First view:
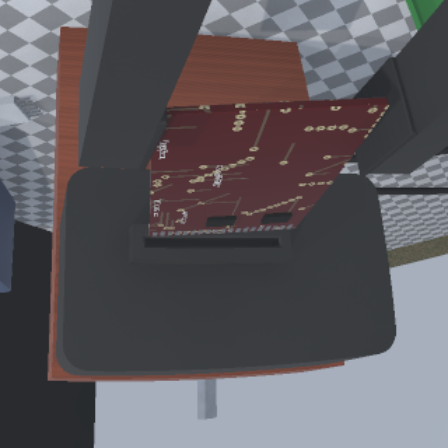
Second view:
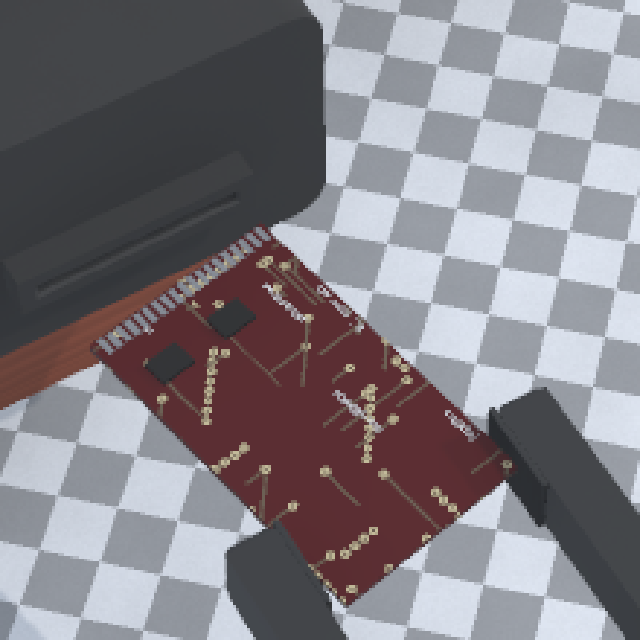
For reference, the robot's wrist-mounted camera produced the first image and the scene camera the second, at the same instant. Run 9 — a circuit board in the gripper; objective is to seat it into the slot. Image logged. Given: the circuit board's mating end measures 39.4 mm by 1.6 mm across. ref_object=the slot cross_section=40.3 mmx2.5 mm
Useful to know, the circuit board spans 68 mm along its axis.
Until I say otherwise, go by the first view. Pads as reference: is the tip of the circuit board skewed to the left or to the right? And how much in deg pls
right, 11°
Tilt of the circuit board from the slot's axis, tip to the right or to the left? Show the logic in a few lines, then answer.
Tip at [223, 230]
50 mm back along its center line: [256, 153]
If it were straight, that would be at [304, 152]
The difference has a component of 45.4 px to the left
At about 4.75 px/mm, that's 45.4 / 4.75 = 9.6 mm
Its rear end leans asin(9.6 / 50) = 11° that way, so its tip points to the right
Final answer: right
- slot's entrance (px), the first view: [215, 241]
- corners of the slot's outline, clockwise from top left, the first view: [145, 236], [279, 237], [280, 245], [146, 245]
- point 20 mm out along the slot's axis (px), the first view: [239, 220]
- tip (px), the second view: [176, 285]
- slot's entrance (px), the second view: [139, 244]
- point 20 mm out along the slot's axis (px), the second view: [192, 324]
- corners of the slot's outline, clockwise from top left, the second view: [38, 287], [237, 193], [237, 201], [39, 295]
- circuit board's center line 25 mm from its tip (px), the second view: [267, 373]
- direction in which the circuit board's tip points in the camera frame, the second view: [-0.68, -0.60, 0.42]
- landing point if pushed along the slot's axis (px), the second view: [146, 240]
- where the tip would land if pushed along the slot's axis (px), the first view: [210, 241]
